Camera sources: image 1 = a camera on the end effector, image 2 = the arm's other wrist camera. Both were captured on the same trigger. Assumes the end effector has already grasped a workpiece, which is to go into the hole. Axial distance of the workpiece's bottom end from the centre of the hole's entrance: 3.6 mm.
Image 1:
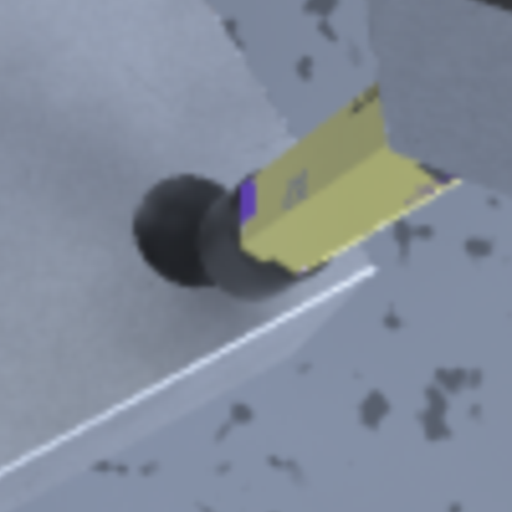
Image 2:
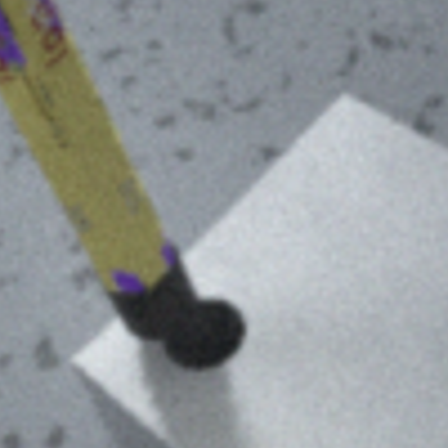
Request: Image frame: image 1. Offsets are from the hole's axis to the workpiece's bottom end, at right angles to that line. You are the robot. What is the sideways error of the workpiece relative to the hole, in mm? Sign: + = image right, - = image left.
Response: +4.3 mm
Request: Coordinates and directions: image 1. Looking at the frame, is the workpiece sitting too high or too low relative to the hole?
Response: Too low
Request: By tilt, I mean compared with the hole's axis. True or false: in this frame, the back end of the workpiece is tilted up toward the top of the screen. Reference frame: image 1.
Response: False
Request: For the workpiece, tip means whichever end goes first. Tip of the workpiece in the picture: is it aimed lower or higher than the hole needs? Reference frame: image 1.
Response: higher
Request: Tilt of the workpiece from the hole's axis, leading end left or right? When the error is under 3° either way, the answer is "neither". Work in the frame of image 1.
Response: Left
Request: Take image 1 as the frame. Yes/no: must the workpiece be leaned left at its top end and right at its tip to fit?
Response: yes
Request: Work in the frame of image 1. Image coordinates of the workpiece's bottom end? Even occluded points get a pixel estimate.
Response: (248, 247)
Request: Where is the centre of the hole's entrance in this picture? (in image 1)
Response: (192, 230)
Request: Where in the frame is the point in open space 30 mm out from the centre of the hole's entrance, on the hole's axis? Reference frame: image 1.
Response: (283, 97)
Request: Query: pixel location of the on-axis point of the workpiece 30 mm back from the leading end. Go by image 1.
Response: (379, 159)
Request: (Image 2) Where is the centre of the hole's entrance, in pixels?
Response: (204, 333)
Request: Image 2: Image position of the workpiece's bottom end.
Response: (162, 312)
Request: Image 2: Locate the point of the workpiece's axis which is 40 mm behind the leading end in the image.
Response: (47, 87)
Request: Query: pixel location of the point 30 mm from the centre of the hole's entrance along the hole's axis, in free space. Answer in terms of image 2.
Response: (155, 191)
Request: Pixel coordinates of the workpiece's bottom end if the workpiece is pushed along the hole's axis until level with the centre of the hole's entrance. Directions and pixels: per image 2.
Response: (167, 327)
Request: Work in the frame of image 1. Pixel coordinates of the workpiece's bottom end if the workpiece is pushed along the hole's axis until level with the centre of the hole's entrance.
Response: (238, 260)
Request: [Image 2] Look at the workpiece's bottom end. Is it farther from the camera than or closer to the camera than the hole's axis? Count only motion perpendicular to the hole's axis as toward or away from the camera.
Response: Farther
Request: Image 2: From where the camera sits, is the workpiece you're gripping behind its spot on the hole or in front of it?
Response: Behind
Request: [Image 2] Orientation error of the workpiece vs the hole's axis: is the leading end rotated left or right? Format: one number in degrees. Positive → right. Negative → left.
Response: 4
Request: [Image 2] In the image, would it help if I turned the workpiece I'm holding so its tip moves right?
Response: No
